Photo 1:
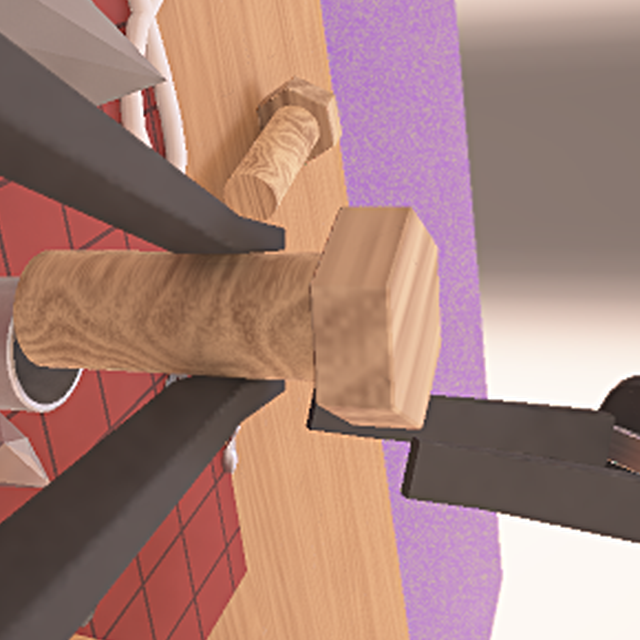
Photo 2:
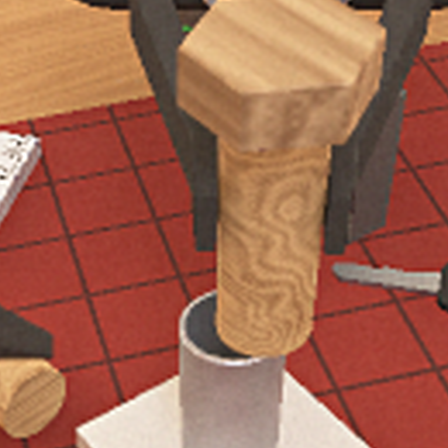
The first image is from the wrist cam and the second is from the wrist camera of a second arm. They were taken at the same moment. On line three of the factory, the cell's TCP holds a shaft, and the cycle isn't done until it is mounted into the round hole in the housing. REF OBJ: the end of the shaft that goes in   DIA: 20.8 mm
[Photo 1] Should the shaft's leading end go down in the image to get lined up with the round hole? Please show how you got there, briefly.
Tip at (49, 308), round hole at (51, 344)
Gap along the axis ≈ 0.1 mm
Pushed straight in, it lands at (49, 308)
Its miss has a component of 36.4 px up in the image
Scale that way ≈ 5.6 px/mm
Offset = 36.4 / 5.6 = 6.5 mm
=> Yes

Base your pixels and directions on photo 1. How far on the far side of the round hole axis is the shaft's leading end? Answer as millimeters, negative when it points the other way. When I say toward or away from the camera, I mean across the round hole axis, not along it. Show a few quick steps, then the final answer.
Photo 1: tip at (49, 308), round hole at (51, 344)
Photo 2: tip at (263, 323), round hole at (233, 324)
Let g be the gap along the axis, d the offset away from photo 1's camera, and s the offset downward in photo 1
s ≈ -6.5 mm
In photo 1 it looks -0.7 mm out along the axis: 0.82 g + 0.57 d + 0.01 s = -0.7
In photo 2 it looks 0.4 mm out along the axis: 0.72 g - 0.68 d + 0.1 s = 0.4
Solving: g = 0.2 mm, d = -1.4 mm
=> -1.4

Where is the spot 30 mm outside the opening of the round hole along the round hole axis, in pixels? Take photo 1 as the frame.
(201, 351)

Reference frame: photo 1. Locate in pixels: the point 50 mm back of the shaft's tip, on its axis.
(311, 316)

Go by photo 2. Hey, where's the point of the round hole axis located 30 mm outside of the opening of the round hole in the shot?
(237, 214)

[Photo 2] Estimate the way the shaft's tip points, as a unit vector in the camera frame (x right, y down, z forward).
[0.06, 0.63, 0.78]

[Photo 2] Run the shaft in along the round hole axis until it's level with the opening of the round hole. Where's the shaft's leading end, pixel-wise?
(263, 324)

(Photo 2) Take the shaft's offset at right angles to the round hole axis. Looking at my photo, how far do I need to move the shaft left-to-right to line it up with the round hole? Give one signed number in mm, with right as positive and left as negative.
-6.6 mm

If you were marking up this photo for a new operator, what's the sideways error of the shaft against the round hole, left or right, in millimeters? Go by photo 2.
Right, 6.6 mm
